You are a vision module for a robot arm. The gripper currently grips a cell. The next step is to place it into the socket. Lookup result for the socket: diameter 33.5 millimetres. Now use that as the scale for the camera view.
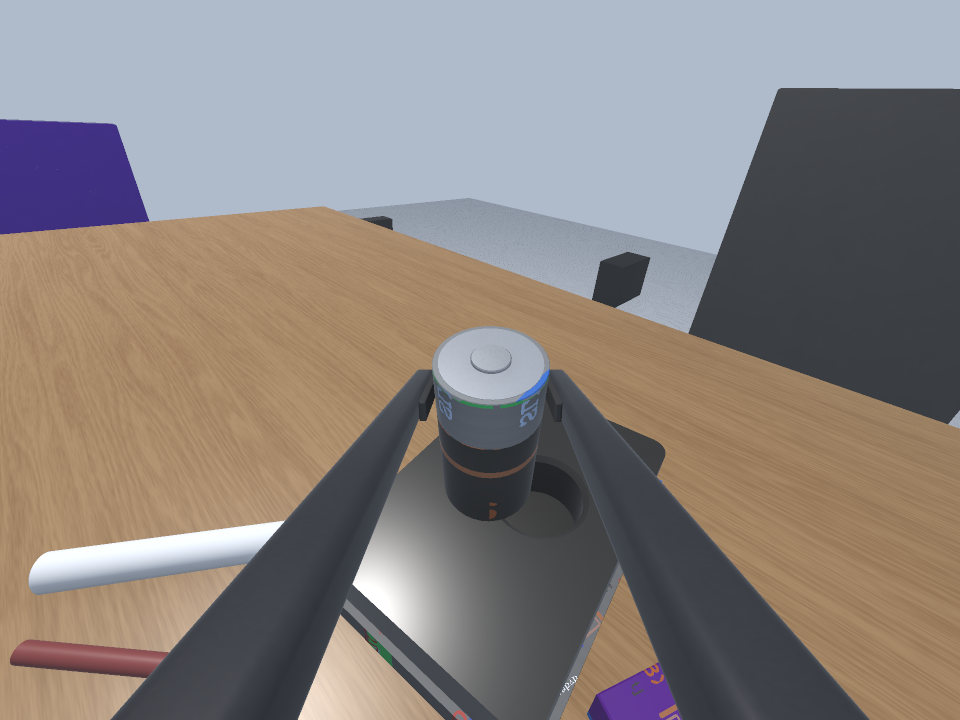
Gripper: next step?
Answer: Swing the cell's rear end 5° away from the camera, pivoting on its tip. Shift the cell 19.9 mm right. Then guide it straight in.

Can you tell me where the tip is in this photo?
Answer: (487, 479)

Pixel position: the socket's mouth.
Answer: (539, 493)

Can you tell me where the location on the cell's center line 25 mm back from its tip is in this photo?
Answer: (488, 439)

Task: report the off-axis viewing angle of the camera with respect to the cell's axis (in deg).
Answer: 32°

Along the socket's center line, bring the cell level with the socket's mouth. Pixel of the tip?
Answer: (487, 488)

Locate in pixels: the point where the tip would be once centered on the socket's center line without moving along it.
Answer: (540, 484)
